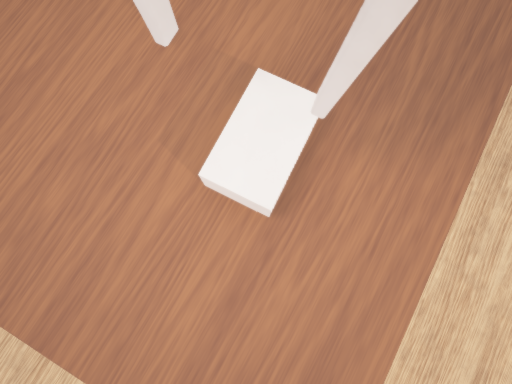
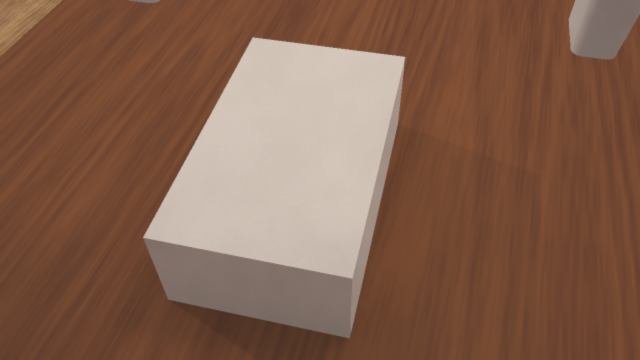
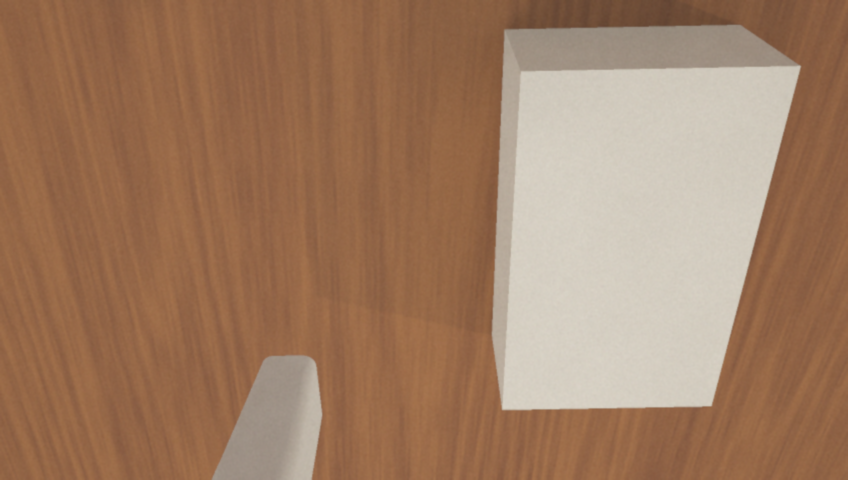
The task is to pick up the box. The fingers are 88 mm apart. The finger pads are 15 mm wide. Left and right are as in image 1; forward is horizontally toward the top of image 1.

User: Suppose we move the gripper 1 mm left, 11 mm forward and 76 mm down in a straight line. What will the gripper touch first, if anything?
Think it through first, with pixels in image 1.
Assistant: Path of the gripper's tip: (242, 68) to (245, 113)
Height above the table: 81 mm to 5 mm
After 52 mm, a finger hits the box at (304, 140).
Answer: The box
